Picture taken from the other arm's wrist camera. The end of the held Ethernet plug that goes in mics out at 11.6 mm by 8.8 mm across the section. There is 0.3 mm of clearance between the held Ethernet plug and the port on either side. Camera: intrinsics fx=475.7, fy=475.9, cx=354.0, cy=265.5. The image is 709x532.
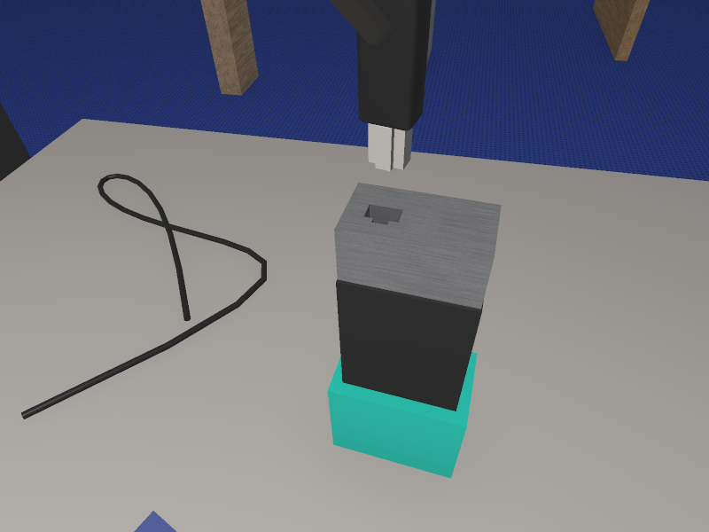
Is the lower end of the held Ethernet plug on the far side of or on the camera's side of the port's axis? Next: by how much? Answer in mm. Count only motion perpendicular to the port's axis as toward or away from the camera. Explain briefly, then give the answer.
Lower end at (389,161), port at (383,213)
Gap along the axis ≈ 20.1 mm
Pushed straight in, it lands at (387,212)
Its miss has a component of 1.2 px away from the camera
Scale that way ≈ 1.8 px/mm
Offset = 1.2 / 1.8 = 0.7 mm
Final answer: far side, 0.7 mm

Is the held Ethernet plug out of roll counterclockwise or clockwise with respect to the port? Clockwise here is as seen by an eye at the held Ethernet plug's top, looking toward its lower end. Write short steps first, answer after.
Across its lower end, its midline runs from (372,157) to (406,165)
Matched to the port, that would run from (371,158) to (407,163)
So it's rolled about 8° clockwise
Final answer: clockwise

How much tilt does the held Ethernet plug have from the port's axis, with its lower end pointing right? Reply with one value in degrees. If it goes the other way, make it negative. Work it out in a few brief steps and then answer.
Lower end at (389,161)
30 mm back along its center line: (392,66)
If it were straight, that would be at (393,65)
The difference has a component of 0.9 px left
At about 3.71 px/mm, that's 0.9 / 3.71 = 0.2 mm
Its top leans asin(0.2 / 30) = 0° that way
Final answer: 0

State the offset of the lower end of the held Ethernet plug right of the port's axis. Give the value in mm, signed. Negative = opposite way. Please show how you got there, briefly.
Lower end at (389,161), port at (383,213)
Gap along the axis ≈ 20.1 mm
Pushed straight in, it lands at (387,212)
Its miss has a component of 3.9 px right
Scale that way ≈ 2.91 px/mm
Offset = 3.9 / 2.91 = 1.3 mm
Final answer: 1.3
